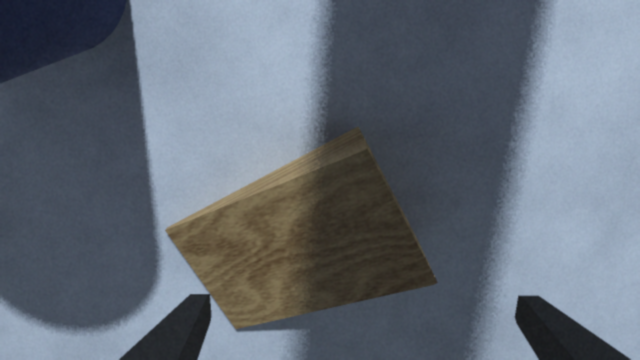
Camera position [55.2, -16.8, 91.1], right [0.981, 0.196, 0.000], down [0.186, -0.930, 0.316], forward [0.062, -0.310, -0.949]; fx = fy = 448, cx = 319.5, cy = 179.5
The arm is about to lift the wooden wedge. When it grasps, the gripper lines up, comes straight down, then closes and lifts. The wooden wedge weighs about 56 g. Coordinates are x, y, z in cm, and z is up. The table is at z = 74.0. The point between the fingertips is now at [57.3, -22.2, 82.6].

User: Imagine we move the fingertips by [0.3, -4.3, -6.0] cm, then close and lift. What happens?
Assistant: The fingers miss it, and close on air.
